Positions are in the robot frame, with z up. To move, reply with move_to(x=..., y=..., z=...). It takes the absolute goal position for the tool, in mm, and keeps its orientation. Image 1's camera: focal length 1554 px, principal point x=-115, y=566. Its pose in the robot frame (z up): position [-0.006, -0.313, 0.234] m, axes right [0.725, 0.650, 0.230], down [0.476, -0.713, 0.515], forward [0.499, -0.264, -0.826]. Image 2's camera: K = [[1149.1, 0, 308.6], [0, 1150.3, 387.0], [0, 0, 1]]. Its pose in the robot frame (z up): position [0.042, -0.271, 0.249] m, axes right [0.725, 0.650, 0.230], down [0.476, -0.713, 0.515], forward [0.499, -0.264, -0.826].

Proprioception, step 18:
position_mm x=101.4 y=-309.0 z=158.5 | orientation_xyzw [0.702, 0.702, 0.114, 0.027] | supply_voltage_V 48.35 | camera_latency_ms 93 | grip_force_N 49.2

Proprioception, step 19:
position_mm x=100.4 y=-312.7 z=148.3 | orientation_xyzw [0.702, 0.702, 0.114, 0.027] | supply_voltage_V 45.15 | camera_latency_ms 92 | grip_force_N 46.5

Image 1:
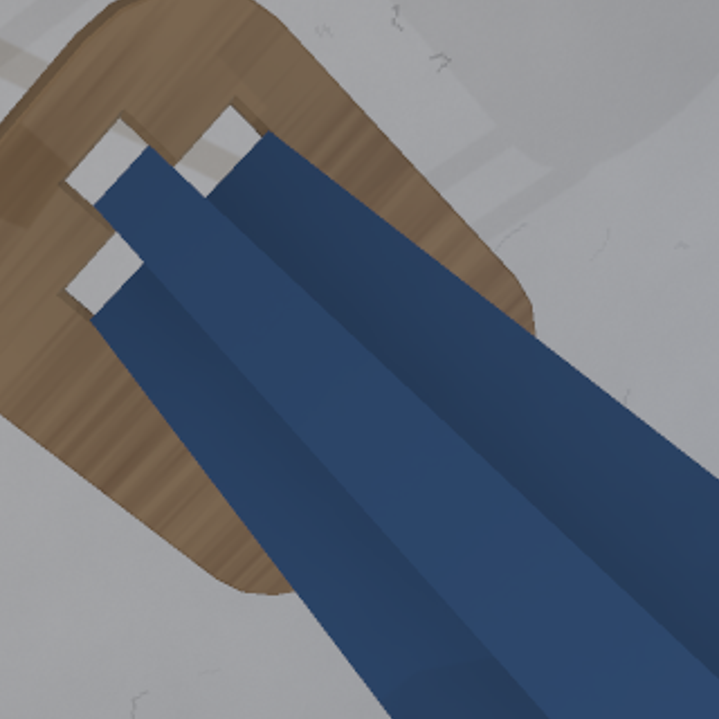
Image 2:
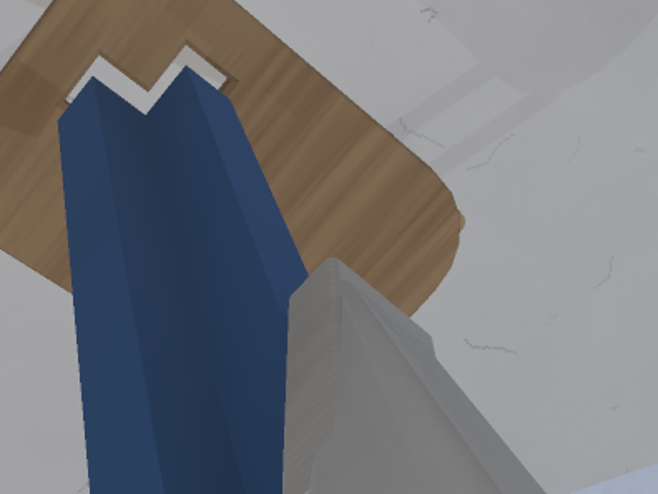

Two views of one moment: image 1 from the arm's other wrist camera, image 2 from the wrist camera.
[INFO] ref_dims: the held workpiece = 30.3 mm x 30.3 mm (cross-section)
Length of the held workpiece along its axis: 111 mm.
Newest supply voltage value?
45.15 V

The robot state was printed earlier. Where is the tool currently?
x=100.4 y=-312.7 z=148.3
